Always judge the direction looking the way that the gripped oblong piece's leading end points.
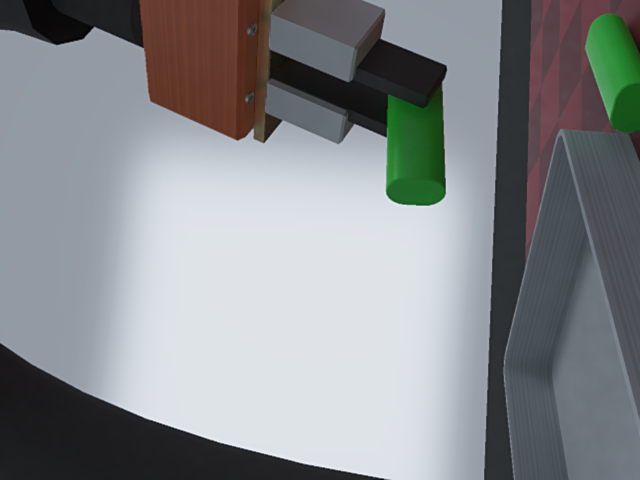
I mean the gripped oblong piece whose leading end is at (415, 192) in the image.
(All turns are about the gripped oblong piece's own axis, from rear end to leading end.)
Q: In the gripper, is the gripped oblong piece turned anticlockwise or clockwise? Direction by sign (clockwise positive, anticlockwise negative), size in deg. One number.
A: +6
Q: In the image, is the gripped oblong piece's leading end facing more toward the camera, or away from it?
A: Toward
